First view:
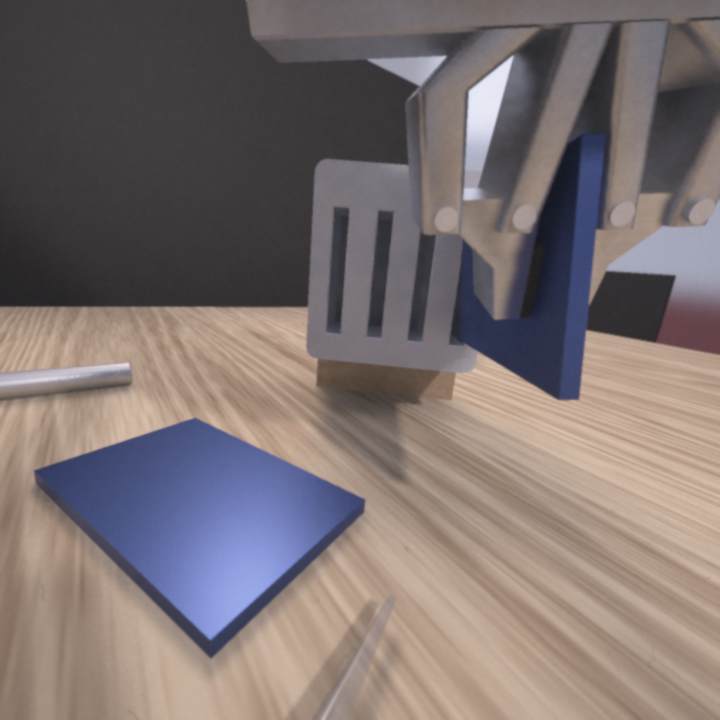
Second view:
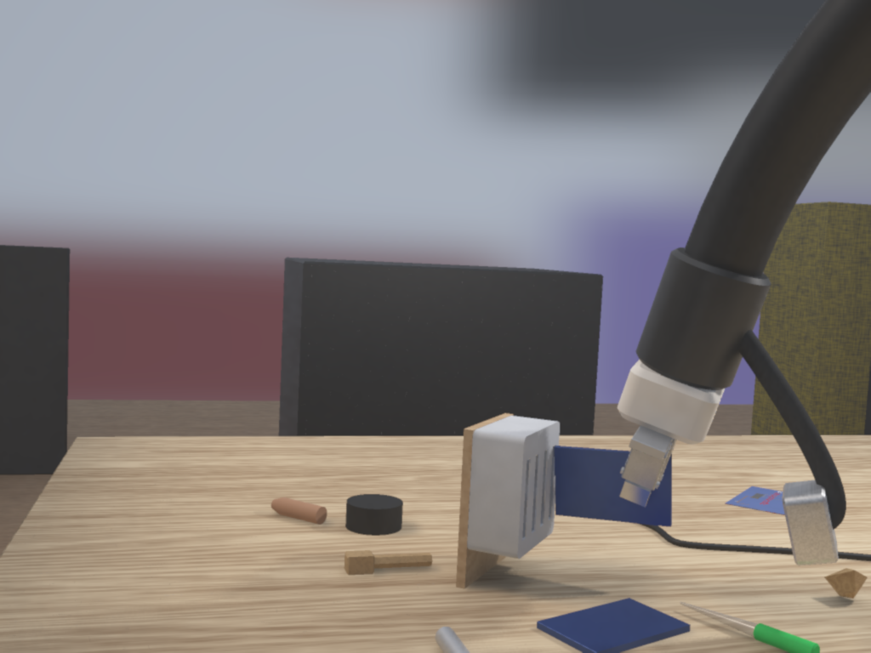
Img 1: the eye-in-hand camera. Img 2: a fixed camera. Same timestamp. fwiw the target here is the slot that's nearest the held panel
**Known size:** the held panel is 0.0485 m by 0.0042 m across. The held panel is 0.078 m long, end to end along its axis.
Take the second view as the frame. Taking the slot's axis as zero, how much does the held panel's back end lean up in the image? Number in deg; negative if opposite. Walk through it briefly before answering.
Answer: Tip at [555, 480]
50 mm back along its center line: [628, 486]
If it were straight, that would be at [627, 491]
The difference has a component of 4.6 px up in the image
At about 1.52 px/mm, that's 4.6 / 1.52 = 3.0 mm
Its back end leans asin(3.0 / 50) = 3° that way, so its tip points down in the image
Answer: +3
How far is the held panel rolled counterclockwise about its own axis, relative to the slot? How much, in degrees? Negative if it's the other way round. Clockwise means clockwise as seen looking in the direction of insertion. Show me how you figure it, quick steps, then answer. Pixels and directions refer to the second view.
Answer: Across its tip, its midline runs from [554, 446] to [556, 514]
Matched to the slot, that would run from [556, 445] to [555, 515]
So it's rolled about 7° counterclockwise
Answer: +7
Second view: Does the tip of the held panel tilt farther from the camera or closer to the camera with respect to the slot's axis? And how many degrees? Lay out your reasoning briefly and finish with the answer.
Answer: If it were straight, the held panel would be seen about 73° from end-on
It's seen about 75° from end-on
Its back end leans 75 - 73 = 2° farther from the camera, so its tip points closer to the camera
Answer: Closer, 2 deg
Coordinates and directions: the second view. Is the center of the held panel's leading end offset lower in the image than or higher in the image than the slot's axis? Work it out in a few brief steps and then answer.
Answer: Tip at [555, 480], slot at [552, 482]
Gap along the axis ≈ 2.4 mm
Pushed straight in, it lands at [552, 479]
Its miss has a component of 2.7 px up in the image
Scale that way ≈ 1.47 px/mm
Offset = 2.7 / 1.47 = 1.8 mm
Answer: Higher
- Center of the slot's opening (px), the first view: [465, 284]
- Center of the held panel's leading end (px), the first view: [466, 279]
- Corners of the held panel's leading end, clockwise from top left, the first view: [463, 214], [474, 214], [469, 340], [459, 340]
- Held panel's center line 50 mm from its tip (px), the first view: [519, 278]
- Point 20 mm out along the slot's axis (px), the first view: [478, 287]
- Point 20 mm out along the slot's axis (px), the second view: [580, 486]
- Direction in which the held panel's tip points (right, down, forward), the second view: [-0.93, -0.03, 0.38]
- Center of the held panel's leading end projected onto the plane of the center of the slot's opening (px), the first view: [465, 279]
